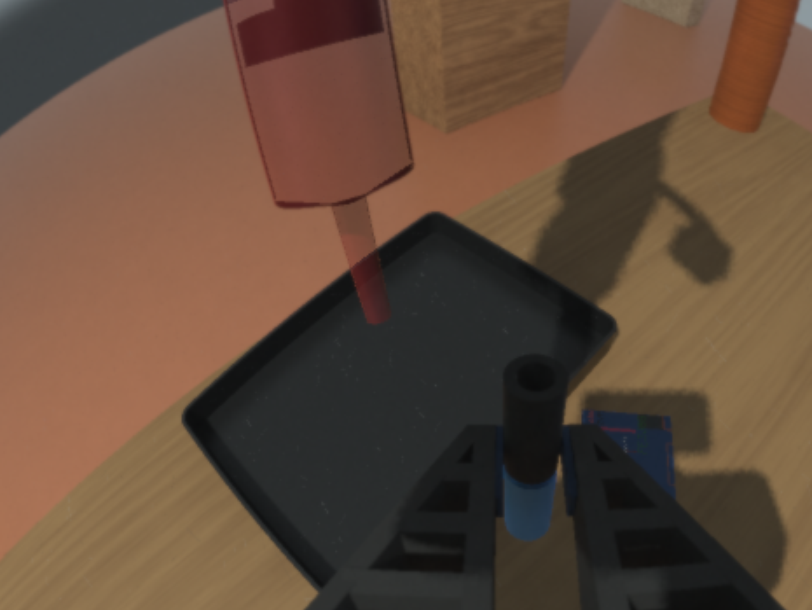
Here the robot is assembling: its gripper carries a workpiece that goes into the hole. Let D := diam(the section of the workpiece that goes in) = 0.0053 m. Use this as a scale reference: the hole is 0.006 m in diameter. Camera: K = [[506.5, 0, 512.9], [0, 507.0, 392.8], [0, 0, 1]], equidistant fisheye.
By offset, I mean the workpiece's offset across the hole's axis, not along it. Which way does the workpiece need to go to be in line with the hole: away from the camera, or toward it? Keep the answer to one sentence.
It needs to go toward the camera.
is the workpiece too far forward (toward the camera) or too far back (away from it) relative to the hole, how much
too far back, 15 mm
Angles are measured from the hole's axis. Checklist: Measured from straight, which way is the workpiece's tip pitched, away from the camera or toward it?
The tip is pitched 6° toward the camera.
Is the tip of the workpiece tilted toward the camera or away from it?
toward
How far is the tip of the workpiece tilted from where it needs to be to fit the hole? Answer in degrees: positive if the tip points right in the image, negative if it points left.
+4°
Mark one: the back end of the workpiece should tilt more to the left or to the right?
right
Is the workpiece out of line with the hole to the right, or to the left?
left
